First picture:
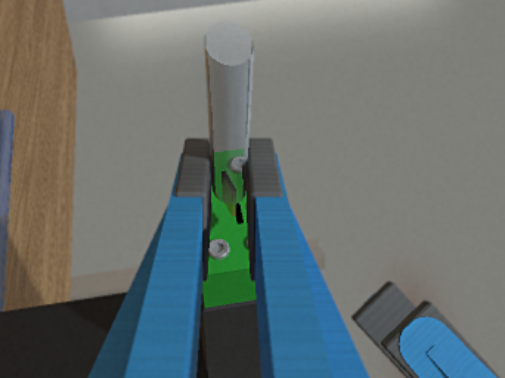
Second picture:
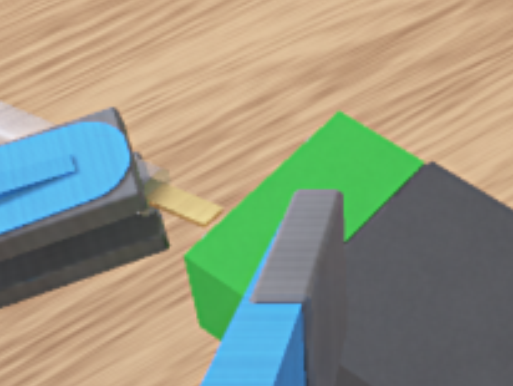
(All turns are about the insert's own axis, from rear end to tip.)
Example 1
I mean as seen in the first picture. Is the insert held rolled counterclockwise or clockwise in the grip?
Counterclockwise
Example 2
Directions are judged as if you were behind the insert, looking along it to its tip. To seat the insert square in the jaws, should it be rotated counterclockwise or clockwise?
Clockwise
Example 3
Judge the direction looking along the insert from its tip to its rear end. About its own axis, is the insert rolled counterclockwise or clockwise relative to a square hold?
Clockwise
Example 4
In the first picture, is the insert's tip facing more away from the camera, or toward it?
Away
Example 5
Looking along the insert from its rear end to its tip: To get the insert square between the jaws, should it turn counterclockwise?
No
